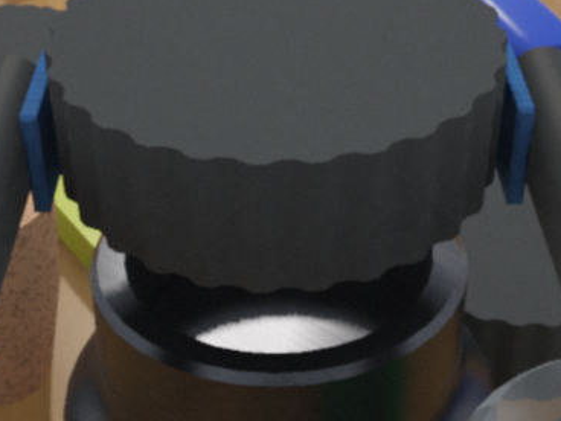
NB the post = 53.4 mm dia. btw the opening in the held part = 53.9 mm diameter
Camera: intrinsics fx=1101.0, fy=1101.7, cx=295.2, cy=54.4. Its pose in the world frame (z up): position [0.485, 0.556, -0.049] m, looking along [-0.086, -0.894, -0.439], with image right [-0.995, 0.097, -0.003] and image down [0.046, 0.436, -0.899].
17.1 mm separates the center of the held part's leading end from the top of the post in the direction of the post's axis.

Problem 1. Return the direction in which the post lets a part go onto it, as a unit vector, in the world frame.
[0.00, 0.00, -1.00]
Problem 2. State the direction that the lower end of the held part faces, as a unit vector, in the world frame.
[-0.01, -0.08, -1.00]
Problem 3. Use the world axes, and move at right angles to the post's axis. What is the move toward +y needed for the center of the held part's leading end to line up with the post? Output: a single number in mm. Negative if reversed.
0.0
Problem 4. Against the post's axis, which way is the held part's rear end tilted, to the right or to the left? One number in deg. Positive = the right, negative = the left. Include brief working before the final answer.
Lower end at [278, 143]
10 mm back along its center line: [277, 81]
If it were straight, that would be at [277, 78]
The difference has a component of 0.0 px to the left
At about 7.62 px/mm, that's 0.0 / 7.62 = 0.0 mm
Its rear end leans asin(0.0 / 10) = 0° that way
So: 0
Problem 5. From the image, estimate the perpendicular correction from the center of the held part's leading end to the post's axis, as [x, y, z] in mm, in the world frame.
[0.1, 0.0, 0.0]
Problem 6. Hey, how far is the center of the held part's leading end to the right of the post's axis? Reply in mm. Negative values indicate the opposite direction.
0.1
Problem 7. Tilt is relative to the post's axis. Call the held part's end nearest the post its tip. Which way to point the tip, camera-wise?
Toward the camera.
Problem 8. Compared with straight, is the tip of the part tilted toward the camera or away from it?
The tip is tilted 5° away from the camera.
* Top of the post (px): [278, 247]
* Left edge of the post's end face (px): [98, 250]
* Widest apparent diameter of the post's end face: 363 px
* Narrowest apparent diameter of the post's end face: 217 px
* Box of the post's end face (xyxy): [97, 154, 459, 373]
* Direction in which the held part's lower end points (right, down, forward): [0.00, 0.86, 0.51]
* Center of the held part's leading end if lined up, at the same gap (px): [277, 143]
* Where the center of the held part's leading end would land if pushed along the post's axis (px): [279, 247]
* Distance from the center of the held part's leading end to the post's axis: 0.1 mm
